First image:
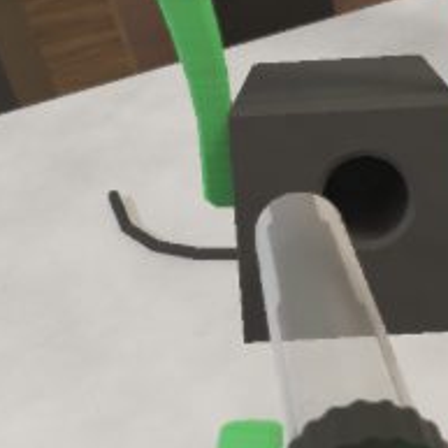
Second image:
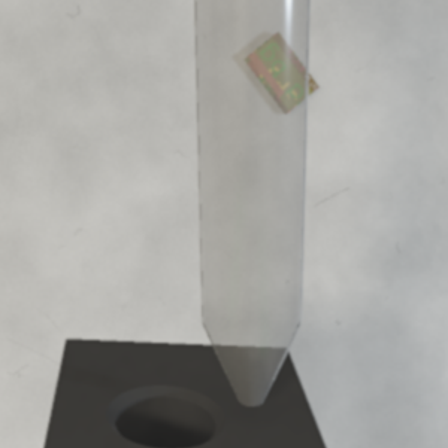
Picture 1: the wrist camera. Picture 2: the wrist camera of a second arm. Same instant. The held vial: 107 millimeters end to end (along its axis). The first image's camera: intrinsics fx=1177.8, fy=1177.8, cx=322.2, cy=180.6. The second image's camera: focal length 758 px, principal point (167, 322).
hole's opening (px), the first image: (366, 200)
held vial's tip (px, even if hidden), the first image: (293, 210)
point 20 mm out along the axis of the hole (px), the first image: (370, 225)
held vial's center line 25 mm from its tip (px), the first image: (305, 255)
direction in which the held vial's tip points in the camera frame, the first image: [-0.11, -0.28, 0.96]
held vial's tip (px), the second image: (251, 400)
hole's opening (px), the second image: (165, 415)
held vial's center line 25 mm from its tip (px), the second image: (251, 255)
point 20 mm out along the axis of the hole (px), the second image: (174, 304)
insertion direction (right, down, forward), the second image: [-0.06, 0.91, 0.42]
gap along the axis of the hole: 3.0 mm
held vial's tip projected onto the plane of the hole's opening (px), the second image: (249, 416)
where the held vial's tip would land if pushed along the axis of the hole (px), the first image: (293, 207)
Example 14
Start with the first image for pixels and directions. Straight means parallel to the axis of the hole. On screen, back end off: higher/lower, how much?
Lower, 4°
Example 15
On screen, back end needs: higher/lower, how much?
Higher, 4°
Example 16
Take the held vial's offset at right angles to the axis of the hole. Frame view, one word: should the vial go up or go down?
up
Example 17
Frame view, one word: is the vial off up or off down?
down
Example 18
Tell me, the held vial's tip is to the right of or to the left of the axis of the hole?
left
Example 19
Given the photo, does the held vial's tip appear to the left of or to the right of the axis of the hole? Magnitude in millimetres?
13.9 mm left
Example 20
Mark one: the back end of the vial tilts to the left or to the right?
right
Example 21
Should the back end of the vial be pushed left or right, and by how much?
Left, 6°
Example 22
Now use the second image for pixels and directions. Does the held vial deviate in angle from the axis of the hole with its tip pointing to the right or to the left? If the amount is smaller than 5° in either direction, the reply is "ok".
right
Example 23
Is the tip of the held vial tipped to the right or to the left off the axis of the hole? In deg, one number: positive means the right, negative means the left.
6
